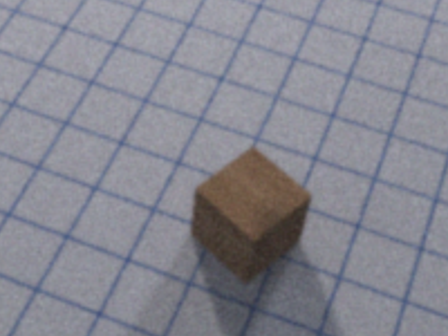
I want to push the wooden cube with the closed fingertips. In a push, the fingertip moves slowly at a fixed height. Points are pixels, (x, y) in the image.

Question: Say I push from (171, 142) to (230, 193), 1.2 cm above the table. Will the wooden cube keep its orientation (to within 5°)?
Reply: Yes.
